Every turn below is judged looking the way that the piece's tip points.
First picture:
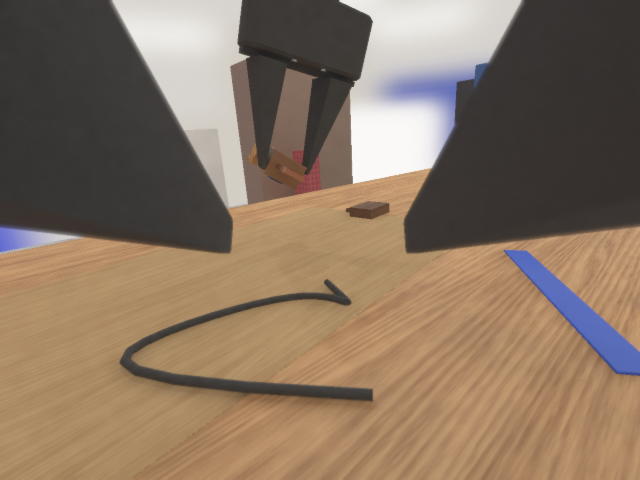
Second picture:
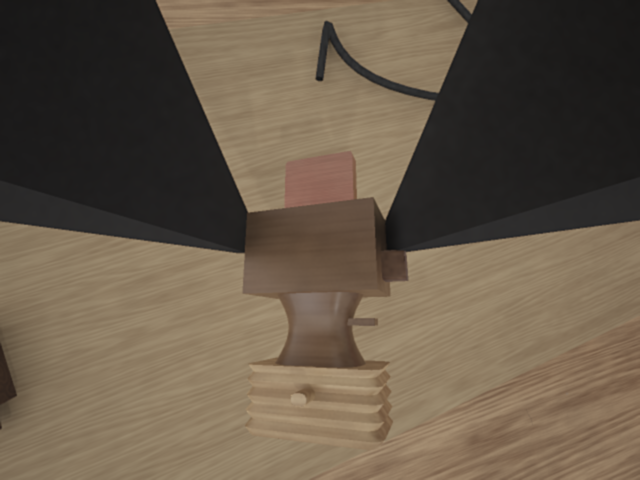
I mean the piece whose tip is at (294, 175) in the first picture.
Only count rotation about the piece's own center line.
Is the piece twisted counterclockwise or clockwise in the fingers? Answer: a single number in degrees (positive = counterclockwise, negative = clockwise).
19.3
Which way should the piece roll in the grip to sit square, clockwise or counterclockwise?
clockwise
